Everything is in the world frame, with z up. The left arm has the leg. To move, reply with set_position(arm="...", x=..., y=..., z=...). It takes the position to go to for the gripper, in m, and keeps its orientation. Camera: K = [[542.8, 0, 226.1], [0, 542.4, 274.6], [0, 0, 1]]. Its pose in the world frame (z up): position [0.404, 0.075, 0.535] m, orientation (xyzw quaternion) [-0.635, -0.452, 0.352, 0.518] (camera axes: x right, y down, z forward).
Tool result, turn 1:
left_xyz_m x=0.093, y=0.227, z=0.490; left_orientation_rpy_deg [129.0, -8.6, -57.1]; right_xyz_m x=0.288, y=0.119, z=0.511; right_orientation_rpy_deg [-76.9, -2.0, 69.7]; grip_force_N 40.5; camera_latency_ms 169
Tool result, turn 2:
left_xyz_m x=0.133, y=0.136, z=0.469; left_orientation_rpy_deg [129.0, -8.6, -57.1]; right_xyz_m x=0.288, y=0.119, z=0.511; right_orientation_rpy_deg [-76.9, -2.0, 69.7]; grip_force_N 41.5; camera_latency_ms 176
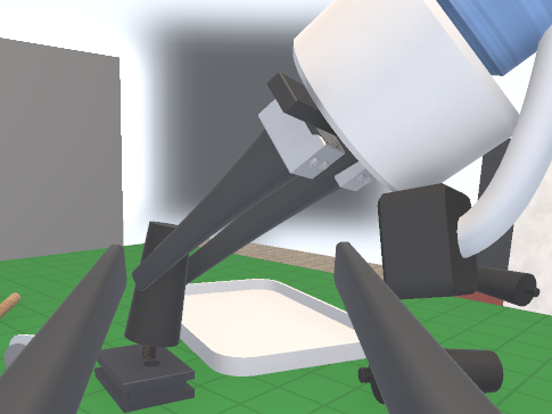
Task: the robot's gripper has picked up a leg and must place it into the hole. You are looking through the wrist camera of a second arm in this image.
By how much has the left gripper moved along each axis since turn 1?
x=0.040, y=-0.091, z=-0.021
